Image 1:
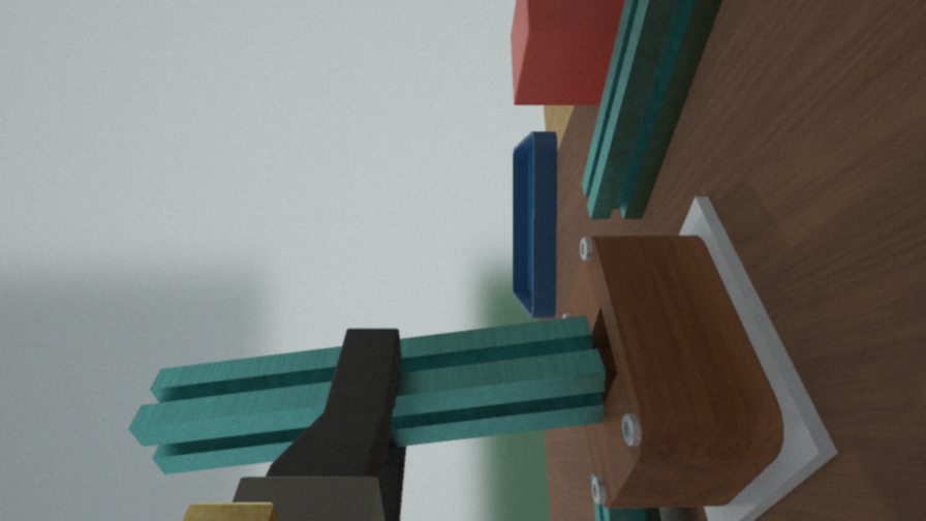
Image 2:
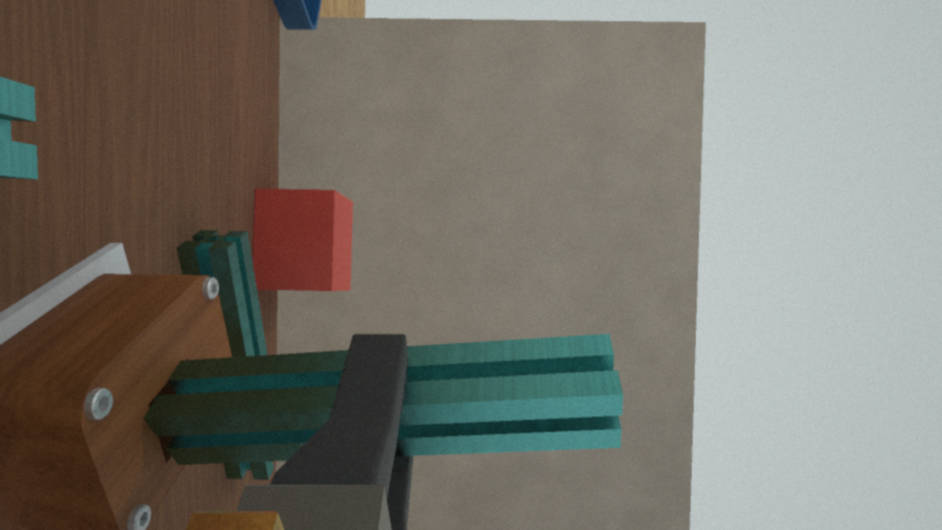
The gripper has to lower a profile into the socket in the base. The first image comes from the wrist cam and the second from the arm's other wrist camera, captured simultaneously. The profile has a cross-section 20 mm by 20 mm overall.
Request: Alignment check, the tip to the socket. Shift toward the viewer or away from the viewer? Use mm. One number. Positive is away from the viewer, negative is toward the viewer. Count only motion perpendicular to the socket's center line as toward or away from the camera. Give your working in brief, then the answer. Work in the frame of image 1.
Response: Image 1: tip at [594, 368], socket at [600, 359]
Image 2: tip at [179, 411], socket at [177, 409]
Let g be the gap along the axis, d the offset away from image 1's camera, and s the offset downward in image 1
s ≈ 2.3 mm
In image 1 it looks 1.7 mm out along the axis: 0.96 g + 0.26 d = 1.7
In image 2 it looks 0.6 mm across the axis (down is positive): -0.99 d + 0.16 s = 0.6
Solving: g = 1.8 mm, d = -0.2 mm
Final answer: 0.2
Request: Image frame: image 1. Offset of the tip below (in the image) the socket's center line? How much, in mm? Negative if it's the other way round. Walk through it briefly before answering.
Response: Tip at [594, 368], socket at [600, 359]
Gap along the axis ≈ 1.9 mm
Pushed straight in, it lands at [601, 368]
Its miss has a component of 8.7 px toward the bottom of the picture
Scale that way ≈ 3.83 px/mm
Offset = 8.7 / 3.83 = 2.3 mm
Final answer: 2.3
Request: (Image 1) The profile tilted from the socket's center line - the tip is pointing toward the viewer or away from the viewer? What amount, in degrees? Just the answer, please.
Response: 5° toward
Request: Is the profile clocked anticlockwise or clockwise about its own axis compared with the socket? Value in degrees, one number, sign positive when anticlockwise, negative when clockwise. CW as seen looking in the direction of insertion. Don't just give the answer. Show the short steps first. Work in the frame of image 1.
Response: Across its tip, its midline runs from [585, 341] to [604, 398]
Matched to the socket, that would run from [586, 337] to [603, 402]
So it's rolled about 11° anticlockwise
Final answer: 11
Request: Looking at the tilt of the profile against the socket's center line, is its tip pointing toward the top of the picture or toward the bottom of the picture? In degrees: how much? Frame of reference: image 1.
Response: 6° up
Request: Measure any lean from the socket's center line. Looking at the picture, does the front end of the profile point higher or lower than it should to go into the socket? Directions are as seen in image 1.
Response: higher
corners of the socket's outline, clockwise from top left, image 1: [600, 305], [617, 372], [600, 413], [586, 348]
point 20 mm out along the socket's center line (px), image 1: [526, 360]
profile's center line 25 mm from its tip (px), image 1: [500, 379]
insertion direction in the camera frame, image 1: [1.00, -0.01, 0.02]
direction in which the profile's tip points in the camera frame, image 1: [0.99, -0.13, -0.04]
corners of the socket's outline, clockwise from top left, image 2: [187, 358], [201, 413], [166, 464], [148, 404]
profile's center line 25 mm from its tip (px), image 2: [264, 407]
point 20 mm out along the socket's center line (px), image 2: [247, 411]
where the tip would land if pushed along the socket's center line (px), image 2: [172, 411]
